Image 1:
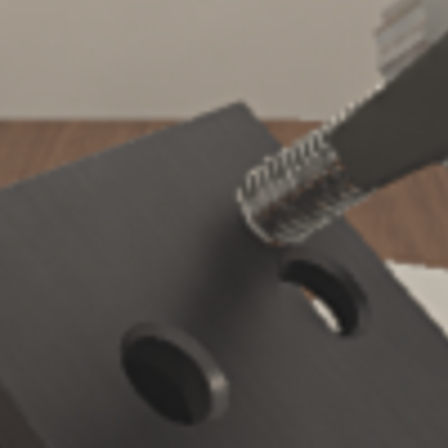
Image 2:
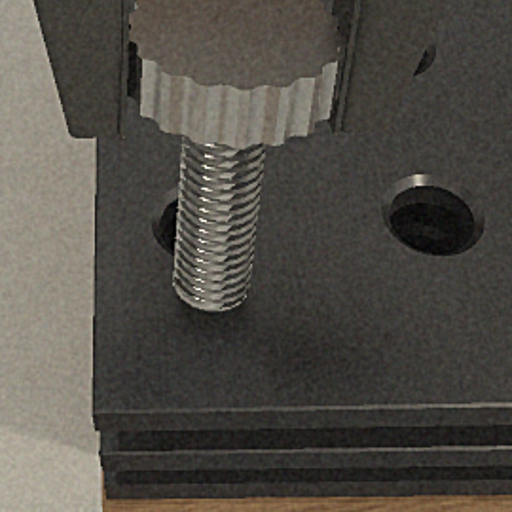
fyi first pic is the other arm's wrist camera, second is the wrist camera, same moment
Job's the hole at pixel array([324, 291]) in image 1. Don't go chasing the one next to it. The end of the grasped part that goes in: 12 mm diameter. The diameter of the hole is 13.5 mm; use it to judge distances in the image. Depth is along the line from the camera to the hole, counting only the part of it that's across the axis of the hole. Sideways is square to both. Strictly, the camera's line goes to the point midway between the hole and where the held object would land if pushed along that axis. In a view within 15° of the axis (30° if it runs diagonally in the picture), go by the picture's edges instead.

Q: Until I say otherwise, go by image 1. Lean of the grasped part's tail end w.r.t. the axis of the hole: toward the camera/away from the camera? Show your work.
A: Tip at (268, 210)
10 mm back along its center line: (314, 180)
If it were straight, that would be at (307, 164)
The difference has a component of 4.6 px toward the camera
At about 3.73 px/mm, that's 4.6 / 3.73 = 1.2 mm
Its tail end leans asin(1.2 / 10) = 7° that way, so its tip points away from the camera
Answer: toward
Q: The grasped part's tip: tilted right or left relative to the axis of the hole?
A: left
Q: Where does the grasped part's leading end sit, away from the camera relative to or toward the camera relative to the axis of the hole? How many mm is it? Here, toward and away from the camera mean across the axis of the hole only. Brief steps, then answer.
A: Image 1: tip at (268, 210), hole at (324, 291)
Image 2: tip at (210, 285), hole at (200, 221)
Let g be the gap along the axis, d the offset away from image 1's camera, and s the offset to the right in image 1
s ≈ -13.6 mm
In image 1 it looks 2.9 mm out along the axis: 0.83 g + 0.55 d + 0.02 s = 2.9
In image 2 it looks 1.6 mm across the axis (right is positive): -0.97 d - 0.26 s = 1.6
Solving: g = 2.5 mm, d = 2.0 mm
Answer: away, 2.0 mm
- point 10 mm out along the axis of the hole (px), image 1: (365, 247)
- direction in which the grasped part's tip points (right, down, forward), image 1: [-0.64, 0.50, 0.58]
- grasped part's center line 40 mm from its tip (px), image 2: (230, 69)
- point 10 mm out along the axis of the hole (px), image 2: (199, 184)
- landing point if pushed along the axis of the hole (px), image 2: (210, 293)
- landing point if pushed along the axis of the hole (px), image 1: (259, 220)
